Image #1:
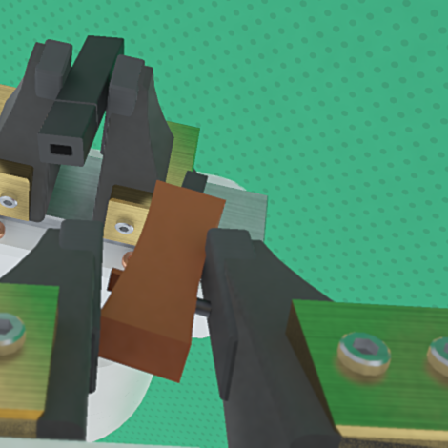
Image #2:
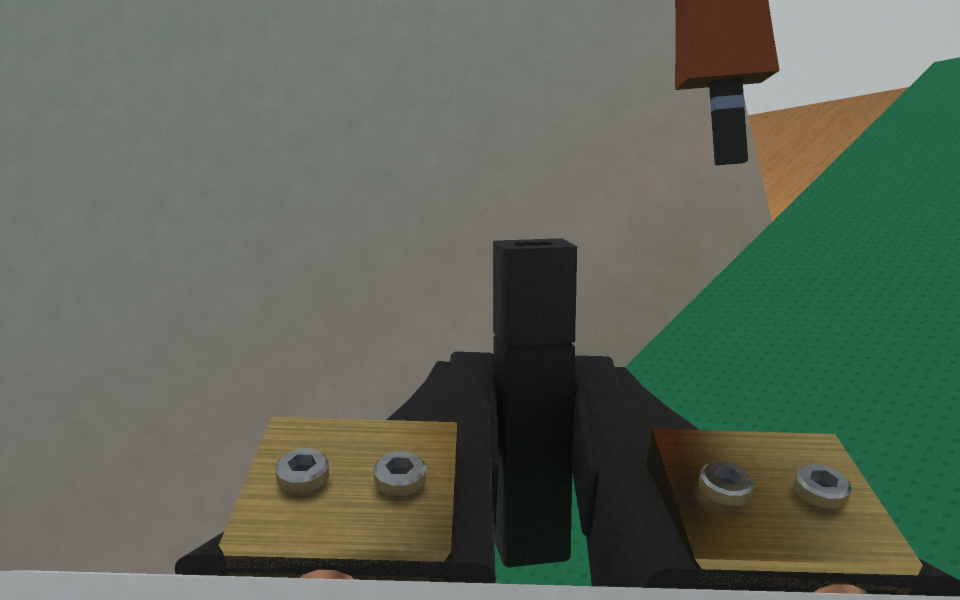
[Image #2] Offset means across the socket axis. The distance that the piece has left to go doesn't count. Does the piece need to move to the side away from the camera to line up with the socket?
No

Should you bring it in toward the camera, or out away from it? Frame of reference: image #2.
In toward the camera

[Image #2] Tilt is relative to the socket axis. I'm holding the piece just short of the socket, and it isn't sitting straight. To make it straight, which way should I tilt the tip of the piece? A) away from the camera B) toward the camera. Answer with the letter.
A

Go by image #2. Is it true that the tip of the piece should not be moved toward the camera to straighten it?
Yes

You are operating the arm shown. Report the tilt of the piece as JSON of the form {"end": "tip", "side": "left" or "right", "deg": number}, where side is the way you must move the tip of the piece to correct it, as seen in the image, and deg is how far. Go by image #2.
{"end": "tip", "side": "left", "deg": 6}

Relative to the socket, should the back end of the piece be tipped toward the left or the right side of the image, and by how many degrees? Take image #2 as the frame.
Toward the right side, 6 degrees

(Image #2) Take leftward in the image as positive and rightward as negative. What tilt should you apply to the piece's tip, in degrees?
6°

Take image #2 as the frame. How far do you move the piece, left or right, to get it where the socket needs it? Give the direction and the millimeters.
22.8 mm left
